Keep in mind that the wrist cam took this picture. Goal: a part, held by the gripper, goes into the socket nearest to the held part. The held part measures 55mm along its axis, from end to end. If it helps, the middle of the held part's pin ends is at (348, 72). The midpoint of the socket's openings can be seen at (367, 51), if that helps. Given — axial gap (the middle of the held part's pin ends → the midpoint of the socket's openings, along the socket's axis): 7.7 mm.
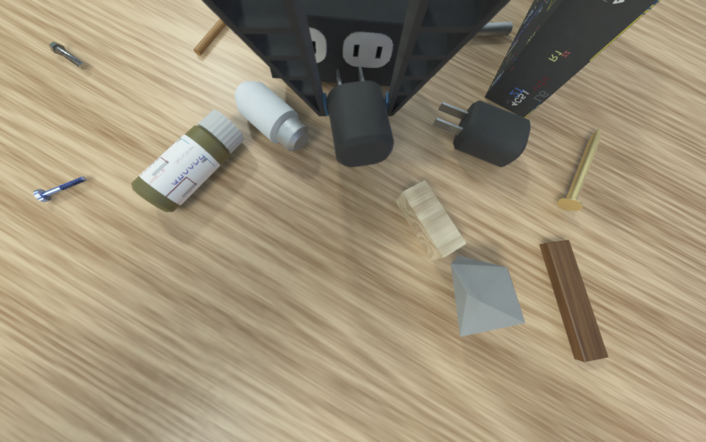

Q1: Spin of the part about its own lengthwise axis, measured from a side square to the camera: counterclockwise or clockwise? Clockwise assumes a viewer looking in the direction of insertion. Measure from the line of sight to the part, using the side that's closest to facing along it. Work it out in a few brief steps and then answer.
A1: Across its leading end, its midline runs from (336, 73) to (360, 70)
Square to the camera, that would run from (336, 75) to (360, 68)
So it's rolled about 8° clockwise
=> clockwise
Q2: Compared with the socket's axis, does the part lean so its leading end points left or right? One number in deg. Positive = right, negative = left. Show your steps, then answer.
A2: Leading end at (348, 72)
50 mm back along its center line: (363, 147)
If it were straight, that would be at (347, 151)
The difference has a component of 15.9 px right
At about 1.92 px/mm, that's 15.9 / 1.92 = 8.3 mm
Its rear end leans asin(8.3 / 50) = 10° that way, so its leading end points left
=> -10
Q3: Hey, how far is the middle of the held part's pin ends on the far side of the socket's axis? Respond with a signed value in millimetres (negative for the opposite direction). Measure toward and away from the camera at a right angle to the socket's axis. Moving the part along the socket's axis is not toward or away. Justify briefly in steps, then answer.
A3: Leading end at (348, 72), socket at (367, 51)
Gap along the axis ≈ 7.7 mm
Pushed straight in, it lands at (348, 61)
Its miss has a component of 9.0 px away from the camera
Scale that way ≈ 1.51 px/mm
Offset = 9.0 / 1.51 = 6.0 mm
=> 6.0
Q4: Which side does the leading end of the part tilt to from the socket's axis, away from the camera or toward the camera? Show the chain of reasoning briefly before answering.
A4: If it were straight, the part would be seen about 46° from end-on
It's seen about 44° from end-on
Its rear end leans 46 - 44 = 2° toward the camera, so its leading end points away from the camera
=> away
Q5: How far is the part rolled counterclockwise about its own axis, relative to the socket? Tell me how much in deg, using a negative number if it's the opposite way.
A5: 5
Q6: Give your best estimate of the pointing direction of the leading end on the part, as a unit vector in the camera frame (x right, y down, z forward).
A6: [-0.16, -0.94, 0.30]
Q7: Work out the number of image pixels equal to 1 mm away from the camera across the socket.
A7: 1.6
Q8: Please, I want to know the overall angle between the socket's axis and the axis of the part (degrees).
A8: 10 degrees
